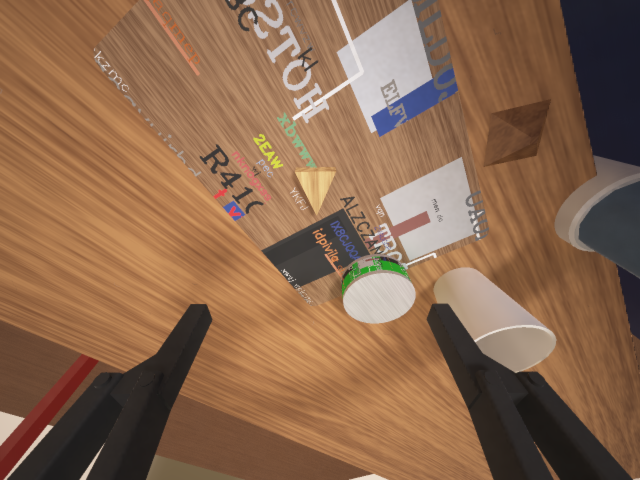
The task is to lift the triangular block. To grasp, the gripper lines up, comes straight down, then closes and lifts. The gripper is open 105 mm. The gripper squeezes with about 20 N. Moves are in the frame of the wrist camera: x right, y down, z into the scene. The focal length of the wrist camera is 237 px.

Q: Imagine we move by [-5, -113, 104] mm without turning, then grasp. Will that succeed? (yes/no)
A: no
